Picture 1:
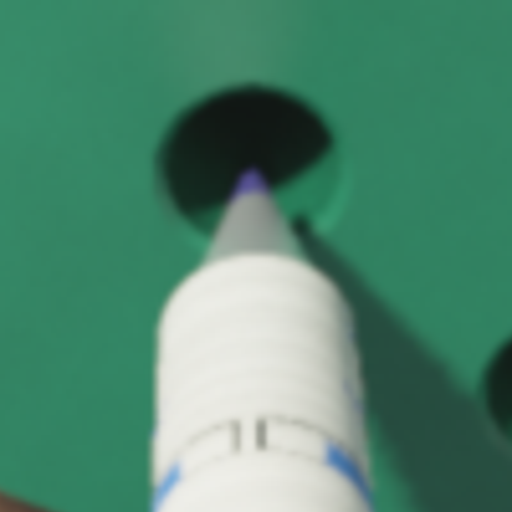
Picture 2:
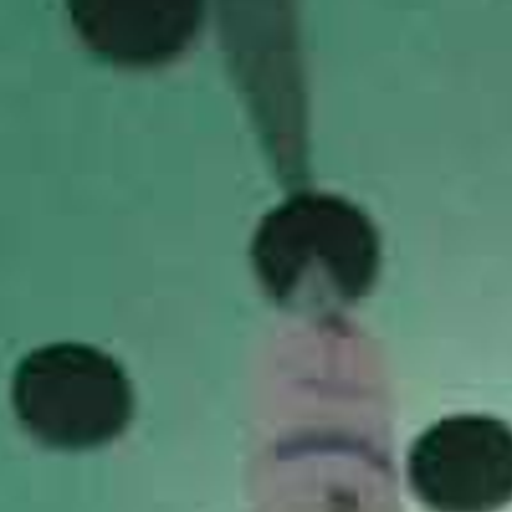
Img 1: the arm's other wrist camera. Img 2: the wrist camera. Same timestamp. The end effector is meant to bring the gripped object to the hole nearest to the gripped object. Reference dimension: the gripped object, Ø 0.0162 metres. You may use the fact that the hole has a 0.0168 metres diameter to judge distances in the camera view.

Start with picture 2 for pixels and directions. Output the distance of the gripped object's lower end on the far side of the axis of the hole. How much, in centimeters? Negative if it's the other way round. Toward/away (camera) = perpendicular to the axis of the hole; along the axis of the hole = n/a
0.0
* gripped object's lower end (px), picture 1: [252, 180]
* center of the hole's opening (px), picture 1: [252, 175]
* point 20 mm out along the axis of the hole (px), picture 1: [255, 277]
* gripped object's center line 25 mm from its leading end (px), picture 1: [257, 310]
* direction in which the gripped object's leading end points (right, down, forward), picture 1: [-0.04, -0.55, 0.83]
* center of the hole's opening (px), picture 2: [315, 254]
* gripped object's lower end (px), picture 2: [315, 257]
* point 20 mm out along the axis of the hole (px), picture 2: [317, 327]
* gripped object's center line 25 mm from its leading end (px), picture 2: [318, 351]
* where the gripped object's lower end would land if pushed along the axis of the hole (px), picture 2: [315, 254]
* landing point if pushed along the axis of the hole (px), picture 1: [252, 175]
